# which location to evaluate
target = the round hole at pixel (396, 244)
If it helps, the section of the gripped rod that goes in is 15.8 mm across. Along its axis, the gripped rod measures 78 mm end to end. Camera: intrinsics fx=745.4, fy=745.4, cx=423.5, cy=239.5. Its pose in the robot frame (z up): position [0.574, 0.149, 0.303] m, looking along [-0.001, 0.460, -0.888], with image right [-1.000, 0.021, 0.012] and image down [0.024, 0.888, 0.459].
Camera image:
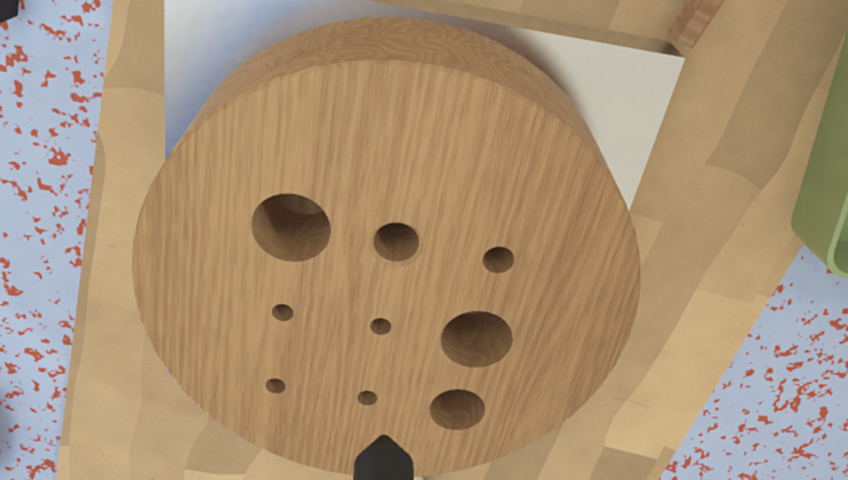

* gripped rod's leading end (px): (384, 439)
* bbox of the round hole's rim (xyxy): [373, 224, 419, 263]
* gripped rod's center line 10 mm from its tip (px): (383, 467)
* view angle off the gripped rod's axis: 46 degrees
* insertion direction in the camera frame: [0.00, -0.52, 0.85]
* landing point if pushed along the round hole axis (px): (393, 279)
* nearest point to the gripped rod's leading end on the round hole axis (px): (386, 398)

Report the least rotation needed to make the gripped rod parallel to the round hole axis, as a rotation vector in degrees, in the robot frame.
[0, 2, 0]

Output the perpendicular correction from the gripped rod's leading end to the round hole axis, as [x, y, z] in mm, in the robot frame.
[-1.4, -14.9, 1.1]

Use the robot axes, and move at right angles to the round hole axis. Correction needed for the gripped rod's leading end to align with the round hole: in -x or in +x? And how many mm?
-x, 1.4 mm

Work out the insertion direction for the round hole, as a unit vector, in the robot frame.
[-0.01, -0.07, -1.00]

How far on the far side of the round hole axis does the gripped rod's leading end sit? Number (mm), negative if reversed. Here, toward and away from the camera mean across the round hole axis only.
15.0

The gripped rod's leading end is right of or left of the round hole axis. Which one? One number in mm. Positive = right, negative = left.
0.0
